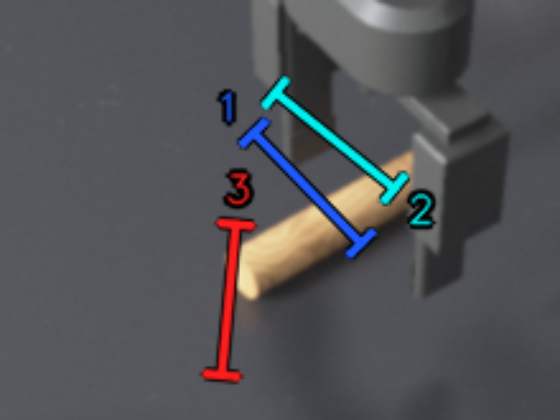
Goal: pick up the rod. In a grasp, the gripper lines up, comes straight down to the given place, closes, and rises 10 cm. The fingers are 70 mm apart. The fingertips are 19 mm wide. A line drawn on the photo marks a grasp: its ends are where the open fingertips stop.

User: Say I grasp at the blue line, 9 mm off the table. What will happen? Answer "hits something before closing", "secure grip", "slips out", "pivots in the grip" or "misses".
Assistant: secure grip
